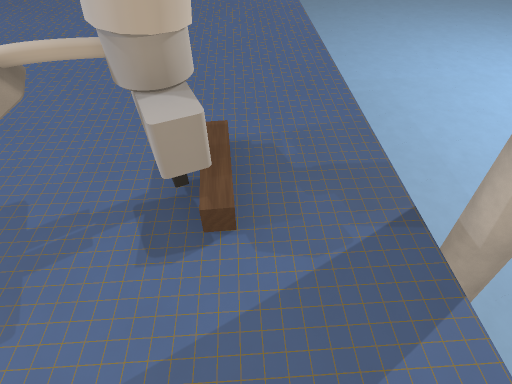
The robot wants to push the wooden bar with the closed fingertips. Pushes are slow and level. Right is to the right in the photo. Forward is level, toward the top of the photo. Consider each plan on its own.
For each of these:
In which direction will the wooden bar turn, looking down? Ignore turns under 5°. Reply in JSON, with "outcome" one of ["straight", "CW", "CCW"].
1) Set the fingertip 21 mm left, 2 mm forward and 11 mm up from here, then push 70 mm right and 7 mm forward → {"outcome": "CCW"}
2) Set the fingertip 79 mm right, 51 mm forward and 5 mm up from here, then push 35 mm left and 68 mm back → {"outcome": "CW"}
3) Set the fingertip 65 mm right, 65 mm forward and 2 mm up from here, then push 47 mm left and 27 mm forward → {"outcome": "CCW"}
